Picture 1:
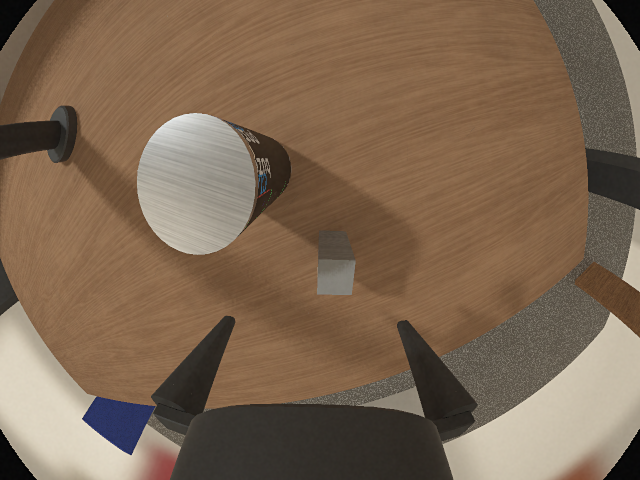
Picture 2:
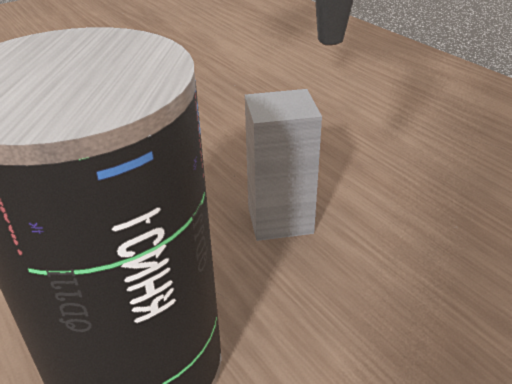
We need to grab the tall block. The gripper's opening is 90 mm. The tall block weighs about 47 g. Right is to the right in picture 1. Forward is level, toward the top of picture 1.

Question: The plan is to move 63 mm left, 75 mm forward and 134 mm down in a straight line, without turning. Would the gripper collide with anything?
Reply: Yes
